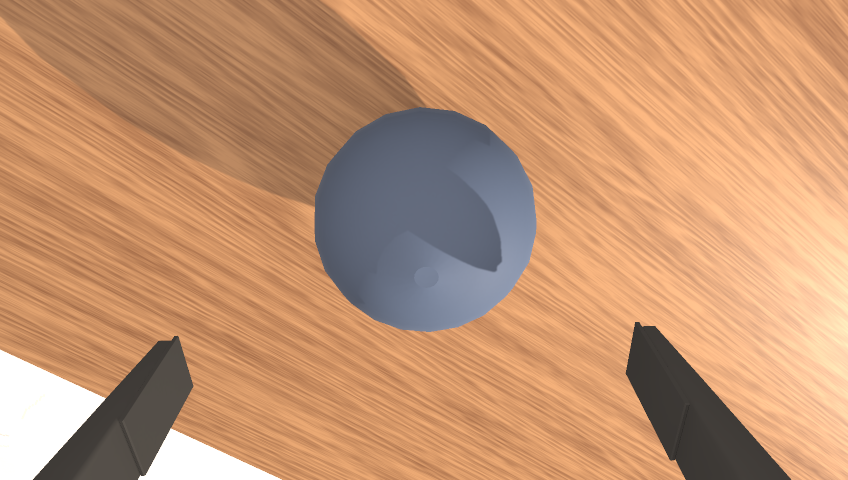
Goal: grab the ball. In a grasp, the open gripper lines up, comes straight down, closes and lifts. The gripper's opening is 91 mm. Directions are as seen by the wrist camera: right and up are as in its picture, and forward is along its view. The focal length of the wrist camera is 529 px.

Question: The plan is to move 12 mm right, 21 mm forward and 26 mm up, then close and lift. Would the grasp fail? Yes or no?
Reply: No

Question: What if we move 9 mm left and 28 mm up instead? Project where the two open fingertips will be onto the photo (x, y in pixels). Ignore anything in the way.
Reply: [141, 224] and [584, 210]
